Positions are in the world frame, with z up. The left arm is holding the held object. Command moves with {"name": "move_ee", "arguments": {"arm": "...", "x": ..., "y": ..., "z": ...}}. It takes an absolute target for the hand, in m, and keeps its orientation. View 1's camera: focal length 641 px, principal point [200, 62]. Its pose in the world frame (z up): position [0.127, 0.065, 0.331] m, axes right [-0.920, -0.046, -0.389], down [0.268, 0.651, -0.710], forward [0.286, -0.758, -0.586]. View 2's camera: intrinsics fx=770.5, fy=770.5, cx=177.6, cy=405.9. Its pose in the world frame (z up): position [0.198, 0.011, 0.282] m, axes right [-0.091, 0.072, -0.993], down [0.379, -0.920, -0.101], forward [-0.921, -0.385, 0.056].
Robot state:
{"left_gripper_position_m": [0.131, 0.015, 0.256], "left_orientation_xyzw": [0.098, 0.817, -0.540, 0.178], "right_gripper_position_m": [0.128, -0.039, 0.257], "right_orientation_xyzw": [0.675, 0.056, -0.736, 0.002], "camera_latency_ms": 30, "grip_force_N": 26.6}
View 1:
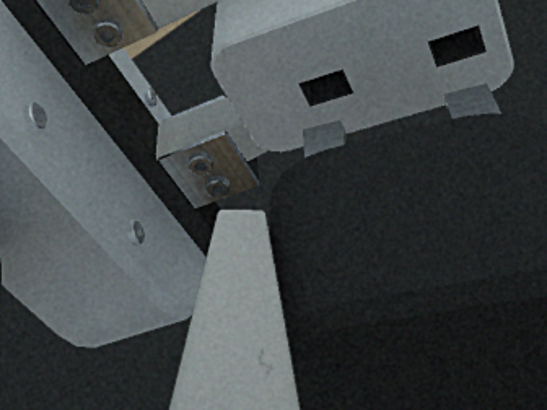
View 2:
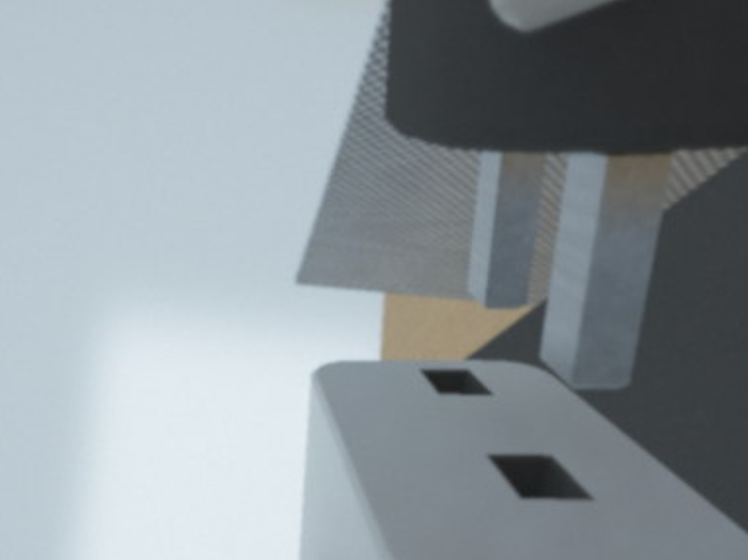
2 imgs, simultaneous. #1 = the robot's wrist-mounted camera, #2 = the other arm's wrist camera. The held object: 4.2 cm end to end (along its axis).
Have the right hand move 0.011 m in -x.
{"name": "move_ee", "arguments": {"arm": "right", "x": 0.117, "y": -0.039, "z": 0.257}}
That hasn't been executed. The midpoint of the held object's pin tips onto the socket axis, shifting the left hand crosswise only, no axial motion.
{"name": "move_ee", "arguments": {"arm": "left", "x": 0.130, "y": 0.015, "z": 0.258}}
